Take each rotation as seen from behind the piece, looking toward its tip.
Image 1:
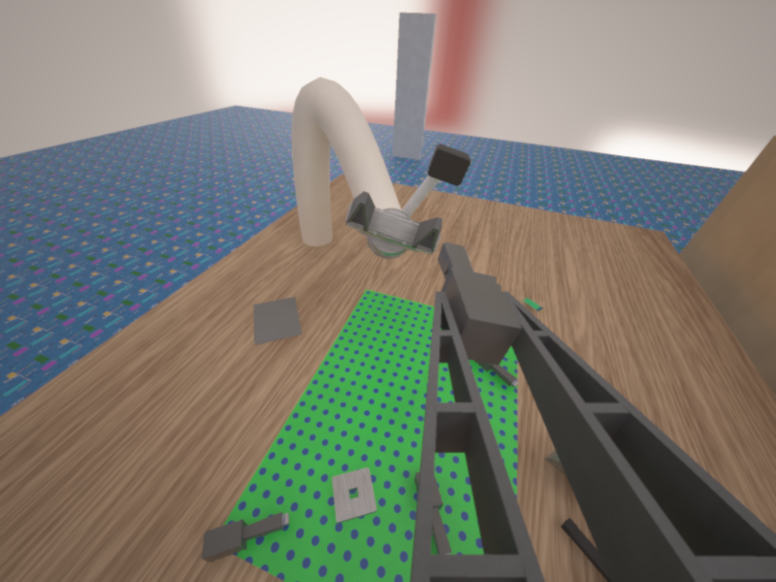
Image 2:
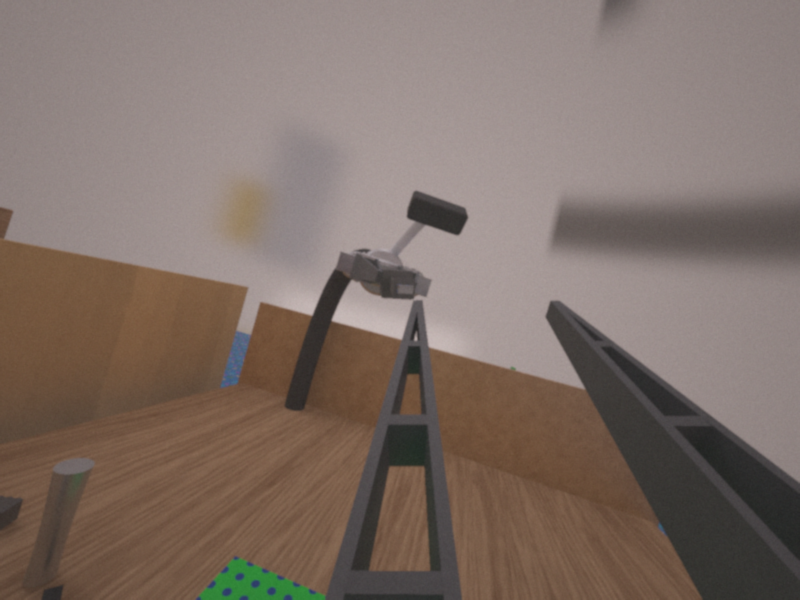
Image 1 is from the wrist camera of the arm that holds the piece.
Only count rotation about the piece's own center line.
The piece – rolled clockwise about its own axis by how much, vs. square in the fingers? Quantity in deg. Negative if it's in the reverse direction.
13
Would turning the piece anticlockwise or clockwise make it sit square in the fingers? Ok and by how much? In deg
Anticlockwise, 13°
